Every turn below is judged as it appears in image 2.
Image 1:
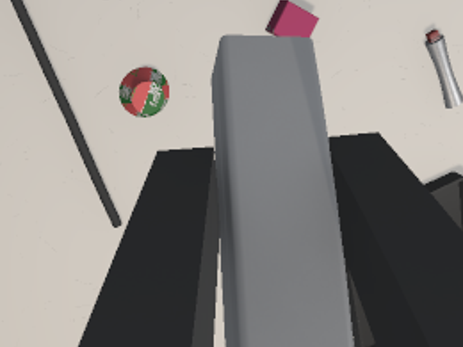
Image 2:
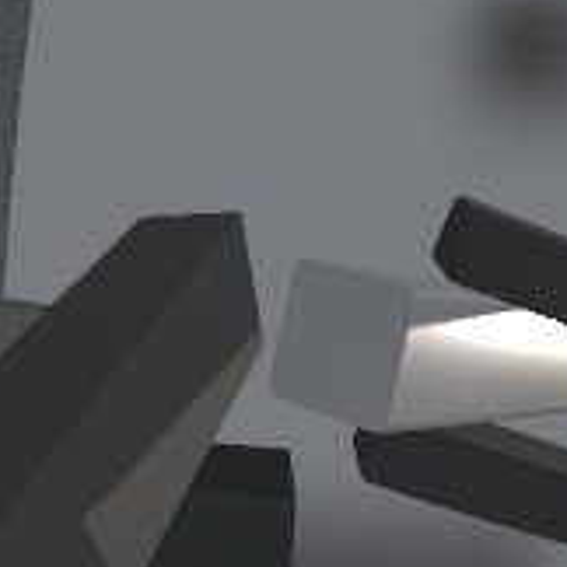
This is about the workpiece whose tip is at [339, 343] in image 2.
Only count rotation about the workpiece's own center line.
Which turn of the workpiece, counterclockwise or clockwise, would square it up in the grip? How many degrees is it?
clockwise, 11.4°
